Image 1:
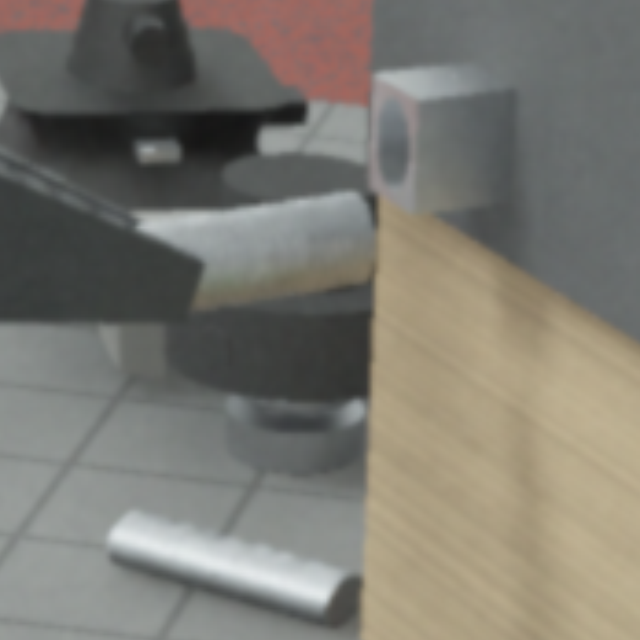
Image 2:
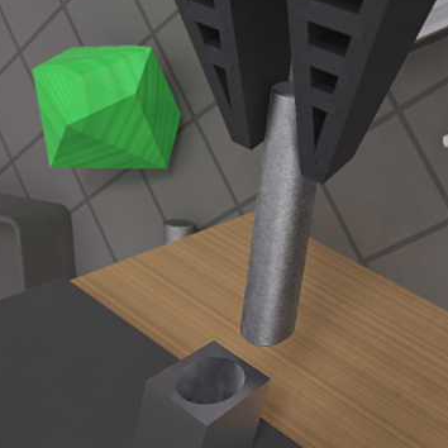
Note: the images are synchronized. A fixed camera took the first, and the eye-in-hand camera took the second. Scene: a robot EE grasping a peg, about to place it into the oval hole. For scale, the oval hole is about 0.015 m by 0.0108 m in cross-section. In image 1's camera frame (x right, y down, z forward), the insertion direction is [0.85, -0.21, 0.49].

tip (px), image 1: (358, 237)
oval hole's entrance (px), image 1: (392, 144)
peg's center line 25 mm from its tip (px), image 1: (228, 258)
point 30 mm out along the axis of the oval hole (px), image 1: (224, 165)
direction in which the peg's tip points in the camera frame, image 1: [0.78, -0.24, 0.58]
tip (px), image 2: (267, 328)
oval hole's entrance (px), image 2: (210, 379)
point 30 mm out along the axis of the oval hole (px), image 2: (247, 235)
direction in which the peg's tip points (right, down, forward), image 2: [-0.14, 0.95, 0.28]
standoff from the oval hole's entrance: 5 mm
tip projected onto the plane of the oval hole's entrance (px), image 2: (261, 349)
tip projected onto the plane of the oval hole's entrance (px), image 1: (386, 233)

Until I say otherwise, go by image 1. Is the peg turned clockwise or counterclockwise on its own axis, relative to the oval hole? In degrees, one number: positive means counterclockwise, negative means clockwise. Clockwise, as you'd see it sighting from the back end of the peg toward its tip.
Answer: 12.8

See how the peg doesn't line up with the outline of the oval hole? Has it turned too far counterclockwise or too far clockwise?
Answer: counterclockwise

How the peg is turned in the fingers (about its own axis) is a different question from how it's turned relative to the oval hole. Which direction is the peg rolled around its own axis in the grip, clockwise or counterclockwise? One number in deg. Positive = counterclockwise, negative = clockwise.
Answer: 13.0

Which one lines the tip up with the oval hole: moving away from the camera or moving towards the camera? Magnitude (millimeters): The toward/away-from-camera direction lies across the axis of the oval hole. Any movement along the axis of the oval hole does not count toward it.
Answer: towards, 6 mm

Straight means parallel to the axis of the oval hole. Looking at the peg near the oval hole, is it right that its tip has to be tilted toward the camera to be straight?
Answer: Yes

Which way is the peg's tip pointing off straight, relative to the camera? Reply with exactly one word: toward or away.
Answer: away

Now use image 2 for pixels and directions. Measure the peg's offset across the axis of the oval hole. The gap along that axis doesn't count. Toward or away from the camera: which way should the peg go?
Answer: Toward the camera

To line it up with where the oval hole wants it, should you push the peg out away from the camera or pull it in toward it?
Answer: Pull in
